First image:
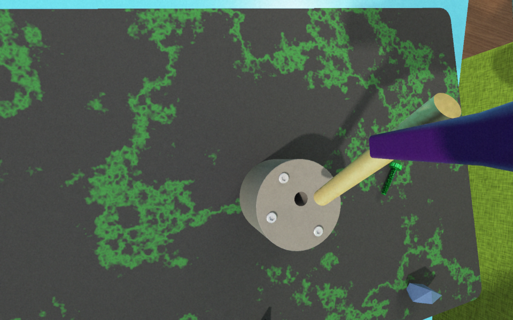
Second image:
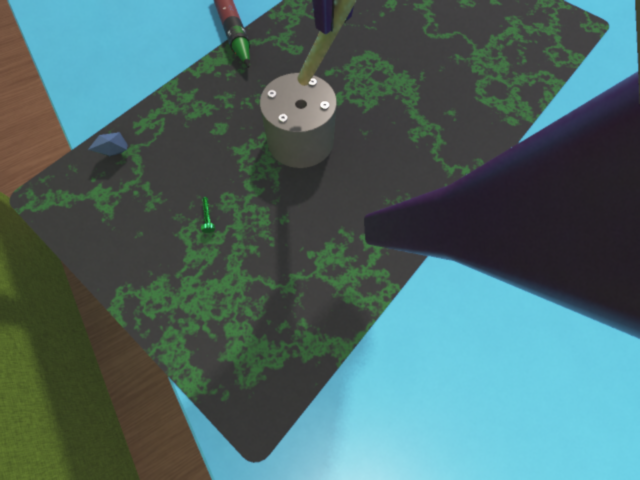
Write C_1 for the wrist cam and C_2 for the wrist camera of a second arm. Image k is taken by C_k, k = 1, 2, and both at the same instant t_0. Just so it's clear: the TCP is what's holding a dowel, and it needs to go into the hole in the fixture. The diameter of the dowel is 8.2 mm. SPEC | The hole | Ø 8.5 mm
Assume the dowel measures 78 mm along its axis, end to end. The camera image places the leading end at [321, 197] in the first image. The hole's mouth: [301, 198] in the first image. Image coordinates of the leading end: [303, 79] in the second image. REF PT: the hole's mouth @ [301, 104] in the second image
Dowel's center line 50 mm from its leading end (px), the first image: [382, 153]
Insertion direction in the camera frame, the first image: [-0.28, 0.00, 0.96]
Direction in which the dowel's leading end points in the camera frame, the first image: [-0.23, 0.43, 0.87]
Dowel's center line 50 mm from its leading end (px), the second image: [329, 30]
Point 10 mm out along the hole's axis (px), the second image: [300, 93]
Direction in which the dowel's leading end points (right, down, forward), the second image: [-0.31, 0.06, 0.95]
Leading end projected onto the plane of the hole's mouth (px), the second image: [304, 107]
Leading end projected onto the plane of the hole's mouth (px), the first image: [300, 192]
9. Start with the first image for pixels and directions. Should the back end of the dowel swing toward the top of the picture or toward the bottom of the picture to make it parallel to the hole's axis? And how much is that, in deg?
Down, 24°
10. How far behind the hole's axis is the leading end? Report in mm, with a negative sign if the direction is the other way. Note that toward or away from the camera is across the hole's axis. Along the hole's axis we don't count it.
-1
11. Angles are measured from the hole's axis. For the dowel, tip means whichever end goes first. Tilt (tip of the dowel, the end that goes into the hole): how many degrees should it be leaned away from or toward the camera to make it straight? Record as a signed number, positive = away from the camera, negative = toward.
-9°
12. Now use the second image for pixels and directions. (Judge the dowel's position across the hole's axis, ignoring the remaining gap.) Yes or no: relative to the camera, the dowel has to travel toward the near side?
No
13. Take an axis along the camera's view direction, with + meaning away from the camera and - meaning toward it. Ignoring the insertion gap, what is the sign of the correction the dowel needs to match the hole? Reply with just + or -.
+
